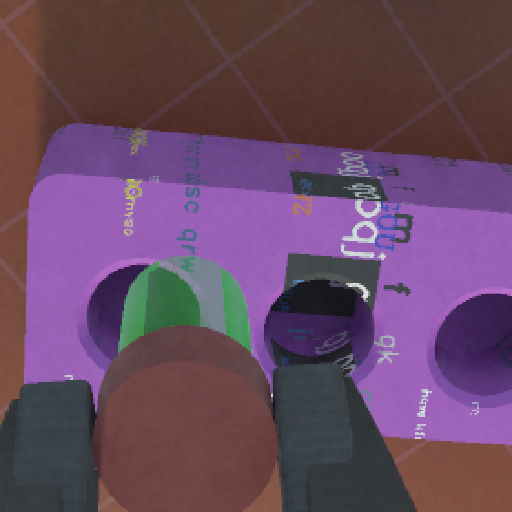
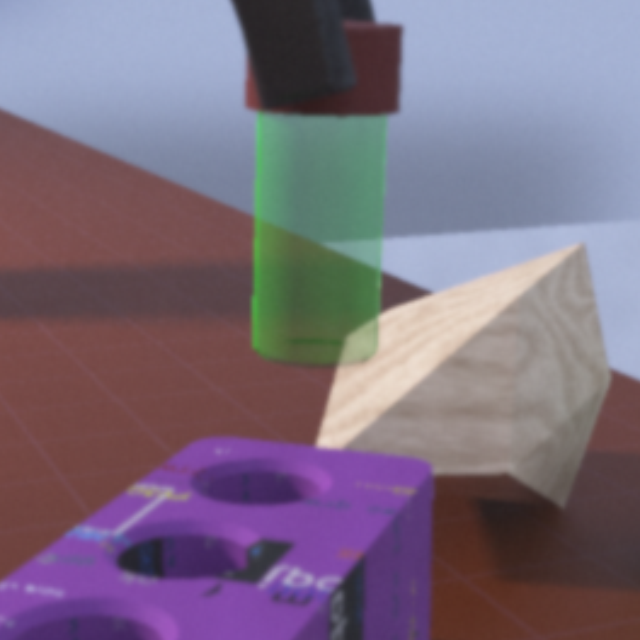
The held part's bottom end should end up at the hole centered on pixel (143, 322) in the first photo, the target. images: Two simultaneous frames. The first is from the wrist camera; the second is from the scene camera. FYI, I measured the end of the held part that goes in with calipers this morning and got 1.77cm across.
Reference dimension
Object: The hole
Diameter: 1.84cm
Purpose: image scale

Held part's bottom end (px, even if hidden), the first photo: (185, 312)
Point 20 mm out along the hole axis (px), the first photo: (140, 371)
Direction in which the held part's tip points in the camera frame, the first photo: [-0.09, -0.41, 0.91]
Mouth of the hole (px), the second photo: (260, 481)
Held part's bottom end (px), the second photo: (315, 353)
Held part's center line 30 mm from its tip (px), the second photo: (321, 143)
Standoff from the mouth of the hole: 22 mm
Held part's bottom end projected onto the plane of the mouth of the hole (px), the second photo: (314, 501)
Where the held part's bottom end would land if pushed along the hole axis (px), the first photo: (185, 261)
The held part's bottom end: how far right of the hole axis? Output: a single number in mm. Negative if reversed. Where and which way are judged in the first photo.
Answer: 6
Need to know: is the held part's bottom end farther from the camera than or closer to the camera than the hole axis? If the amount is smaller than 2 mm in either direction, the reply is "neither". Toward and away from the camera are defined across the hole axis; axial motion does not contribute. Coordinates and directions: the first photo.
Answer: Closer
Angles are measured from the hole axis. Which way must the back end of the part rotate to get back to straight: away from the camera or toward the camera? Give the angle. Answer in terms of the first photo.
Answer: Away from the camera, 2°
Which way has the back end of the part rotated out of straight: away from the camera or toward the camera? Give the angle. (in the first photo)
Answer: Toward the camera, 2°
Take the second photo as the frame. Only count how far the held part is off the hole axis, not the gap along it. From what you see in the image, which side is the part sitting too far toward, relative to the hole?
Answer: The right
